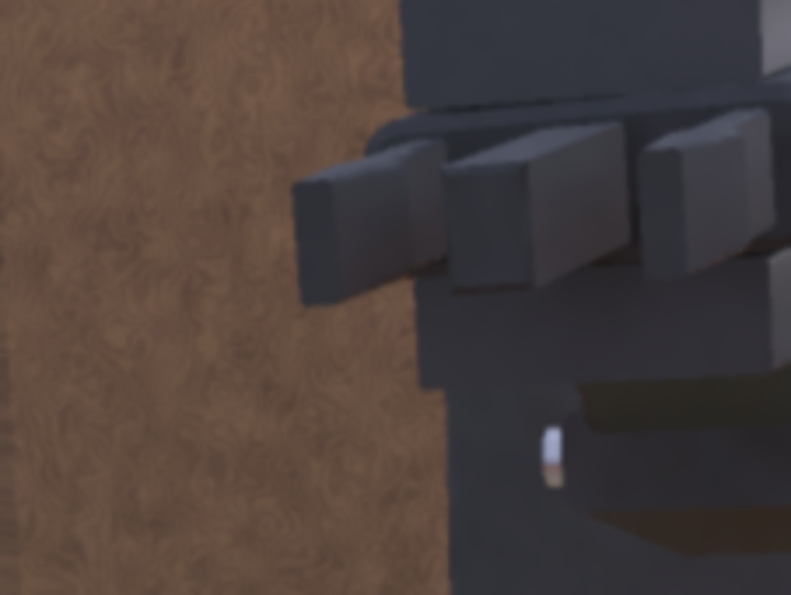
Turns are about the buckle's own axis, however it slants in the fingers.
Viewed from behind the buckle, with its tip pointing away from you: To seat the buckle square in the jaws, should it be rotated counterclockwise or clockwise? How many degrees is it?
1.1° counterclockwise
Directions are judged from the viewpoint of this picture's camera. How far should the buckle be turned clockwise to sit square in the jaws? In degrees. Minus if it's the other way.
1.1
